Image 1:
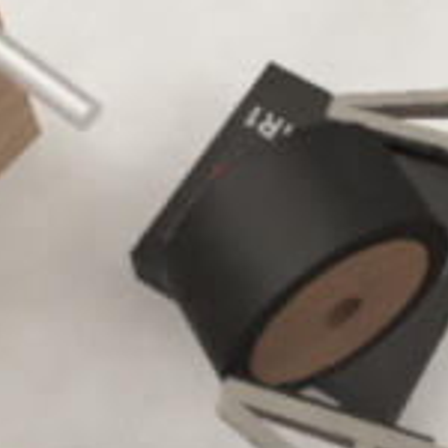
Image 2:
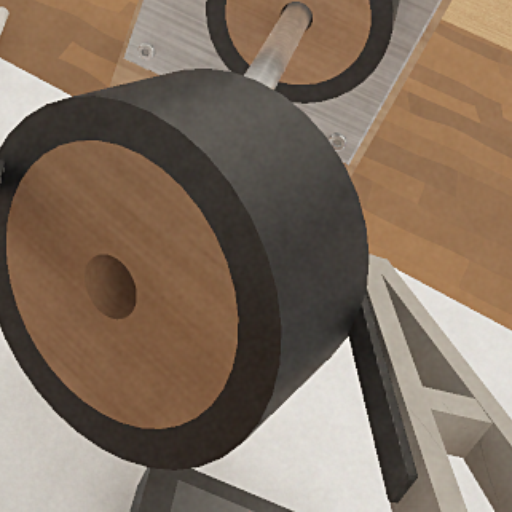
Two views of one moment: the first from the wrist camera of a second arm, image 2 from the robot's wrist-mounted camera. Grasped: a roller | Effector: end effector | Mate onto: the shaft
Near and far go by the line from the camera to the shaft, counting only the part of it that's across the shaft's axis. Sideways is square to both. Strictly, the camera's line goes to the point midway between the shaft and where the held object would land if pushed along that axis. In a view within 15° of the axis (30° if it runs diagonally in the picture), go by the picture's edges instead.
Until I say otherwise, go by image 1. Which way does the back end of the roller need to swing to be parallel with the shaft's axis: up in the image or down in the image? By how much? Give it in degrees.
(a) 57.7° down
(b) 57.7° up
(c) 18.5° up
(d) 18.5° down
c

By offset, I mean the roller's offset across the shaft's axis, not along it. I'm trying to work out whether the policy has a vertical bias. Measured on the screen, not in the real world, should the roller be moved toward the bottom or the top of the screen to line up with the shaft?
Bottom

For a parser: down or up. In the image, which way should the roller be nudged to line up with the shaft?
down

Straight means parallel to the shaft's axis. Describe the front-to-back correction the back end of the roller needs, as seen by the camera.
Leaning away from the camera

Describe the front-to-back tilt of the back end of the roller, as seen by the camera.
Leaning toward the camera

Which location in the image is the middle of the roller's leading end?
(273, 208)

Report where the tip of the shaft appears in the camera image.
(90, 116)

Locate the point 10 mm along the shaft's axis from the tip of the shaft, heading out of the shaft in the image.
(133, 148)

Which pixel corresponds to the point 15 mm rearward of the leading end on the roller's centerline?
(321, 282)

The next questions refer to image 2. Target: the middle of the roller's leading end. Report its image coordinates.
(217, 228)

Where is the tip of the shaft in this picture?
(244, 109)

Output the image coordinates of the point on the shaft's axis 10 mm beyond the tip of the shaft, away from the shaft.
(228, 136)

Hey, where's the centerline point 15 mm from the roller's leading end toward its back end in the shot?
(144, 268)

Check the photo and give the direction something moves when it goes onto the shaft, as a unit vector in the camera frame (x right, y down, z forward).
[0.31, -0.44, 0.84]

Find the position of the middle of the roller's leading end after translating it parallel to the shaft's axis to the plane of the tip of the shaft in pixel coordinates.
(277, 106)

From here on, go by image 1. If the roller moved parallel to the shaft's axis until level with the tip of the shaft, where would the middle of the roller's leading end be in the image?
(107, 87)

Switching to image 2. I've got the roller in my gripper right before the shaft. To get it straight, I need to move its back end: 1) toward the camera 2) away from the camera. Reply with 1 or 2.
2
